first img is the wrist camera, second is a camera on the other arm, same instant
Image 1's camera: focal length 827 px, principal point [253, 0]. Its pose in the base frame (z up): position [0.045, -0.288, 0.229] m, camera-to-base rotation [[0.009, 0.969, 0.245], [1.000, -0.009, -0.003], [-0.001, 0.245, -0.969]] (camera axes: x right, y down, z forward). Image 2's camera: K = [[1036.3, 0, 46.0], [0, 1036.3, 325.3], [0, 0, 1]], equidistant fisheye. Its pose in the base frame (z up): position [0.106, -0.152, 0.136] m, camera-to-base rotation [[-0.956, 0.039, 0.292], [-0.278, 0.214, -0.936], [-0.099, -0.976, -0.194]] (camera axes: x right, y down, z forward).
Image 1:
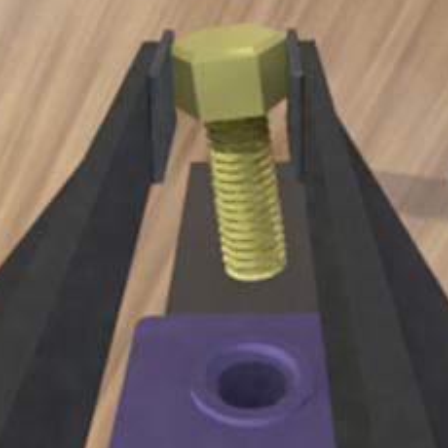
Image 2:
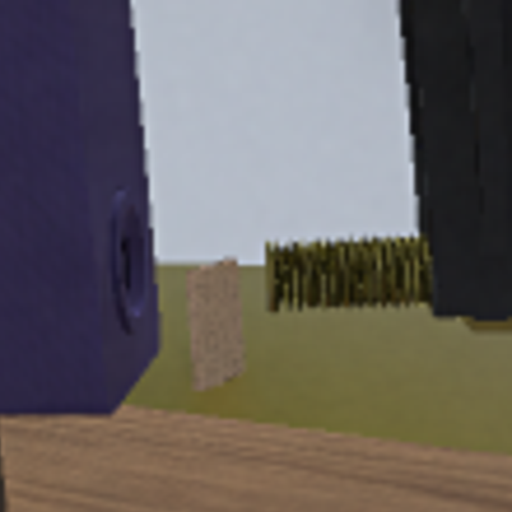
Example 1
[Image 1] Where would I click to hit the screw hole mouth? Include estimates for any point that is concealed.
[251, 374]
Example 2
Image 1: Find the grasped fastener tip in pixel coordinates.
[256, 263]
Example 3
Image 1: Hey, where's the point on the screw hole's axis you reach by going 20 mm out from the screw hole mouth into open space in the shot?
[250, 262]
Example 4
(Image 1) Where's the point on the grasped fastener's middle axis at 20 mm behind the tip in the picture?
[239, 145]
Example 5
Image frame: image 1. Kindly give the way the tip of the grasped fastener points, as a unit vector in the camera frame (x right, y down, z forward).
[0.12, 0.97, 0.22]
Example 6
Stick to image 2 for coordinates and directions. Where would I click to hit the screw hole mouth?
[134, 261]
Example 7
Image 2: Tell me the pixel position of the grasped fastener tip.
[267, 276]
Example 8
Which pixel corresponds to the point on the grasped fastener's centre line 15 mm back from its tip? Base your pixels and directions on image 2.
[378, 272]
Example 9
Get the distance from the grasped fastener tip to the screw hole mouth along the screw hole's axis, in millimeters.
17.9
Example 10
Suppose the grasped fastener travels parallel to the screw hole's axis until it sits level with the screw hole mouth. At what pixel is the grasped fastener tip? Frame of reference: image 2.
[135, 283]
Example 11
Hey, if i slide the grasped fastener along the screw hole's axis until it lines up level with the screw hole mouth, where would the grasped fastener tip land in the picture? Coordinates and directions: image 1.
[257, 362]
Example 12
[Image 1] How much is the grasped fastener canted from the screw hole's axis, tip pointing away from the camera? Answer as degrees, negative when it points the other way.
-1.4
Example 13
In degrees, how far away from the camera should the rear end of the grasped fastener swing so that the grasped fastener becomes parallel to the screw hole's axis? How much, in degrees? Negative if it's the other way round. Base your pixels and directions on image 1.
-1.4
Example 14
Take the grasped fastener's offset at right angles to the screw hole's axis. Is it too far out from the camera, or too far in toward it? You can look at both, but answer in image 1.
Too far out from the camera, 2.9 mm.
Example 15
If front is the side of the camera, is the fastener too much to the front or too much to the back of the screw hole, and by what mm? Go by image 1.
Too much to the back, 2.9 mm.
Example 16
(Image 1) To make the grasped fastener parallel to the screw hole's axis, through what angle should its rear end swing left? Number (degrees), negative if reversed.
-6.6
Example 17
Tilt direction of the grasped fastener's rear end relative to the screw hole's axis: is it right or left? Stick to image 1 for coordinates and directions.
left
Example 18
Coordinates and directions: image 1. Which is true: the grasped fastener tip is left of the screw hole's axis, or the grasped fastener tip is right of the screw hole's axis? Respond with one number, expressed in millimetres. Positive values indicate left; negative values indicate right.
-0.9
